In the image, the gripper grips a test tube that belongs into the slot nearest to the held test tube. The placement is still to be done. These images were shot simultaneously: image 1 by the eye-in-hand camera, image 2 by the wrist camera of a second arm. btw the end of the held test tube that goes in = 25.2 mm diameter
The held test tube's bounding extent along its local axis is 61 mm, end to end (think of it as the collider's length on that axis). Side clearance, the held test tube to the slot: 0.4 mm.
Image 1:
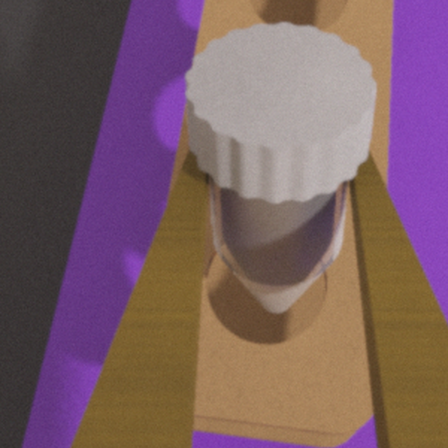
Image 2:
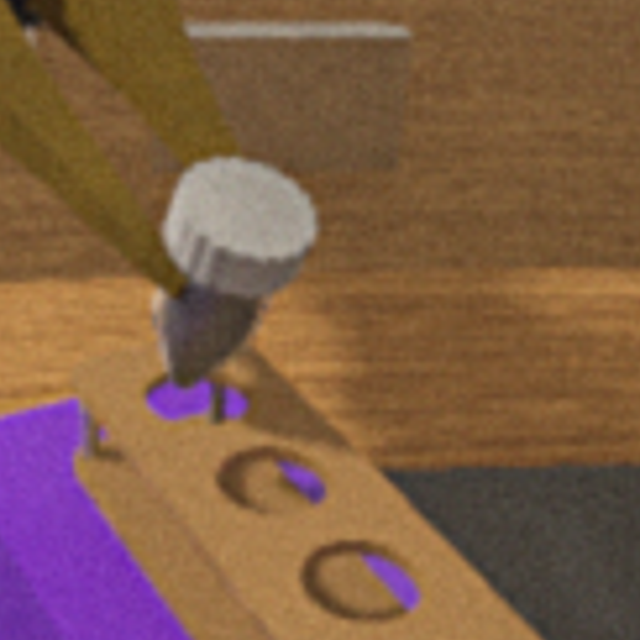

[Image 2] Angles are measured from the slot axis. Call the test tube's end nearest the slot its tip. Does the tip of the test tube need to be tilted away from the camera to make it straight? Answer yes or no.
no

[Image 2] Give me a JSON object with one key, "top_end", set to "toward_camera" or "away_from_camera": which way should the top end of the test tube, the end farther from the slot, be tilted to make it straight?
{"top_end": "away_from_camera"}

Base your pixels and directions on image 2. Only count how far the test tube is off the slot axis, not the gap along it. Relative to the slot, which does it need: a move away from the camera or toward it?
toward

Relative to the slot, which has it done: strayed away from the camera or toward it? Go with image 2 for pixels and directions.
away

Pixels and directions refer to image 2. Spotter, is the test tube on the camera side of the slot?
No

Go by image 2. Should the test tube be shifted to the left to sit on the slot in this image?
No

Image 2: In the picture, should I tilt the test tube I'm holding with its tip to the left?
No

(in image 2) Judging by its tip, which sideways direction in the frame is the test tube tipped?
Left

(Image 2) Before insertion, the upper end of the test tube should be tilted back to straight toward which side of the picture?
Left
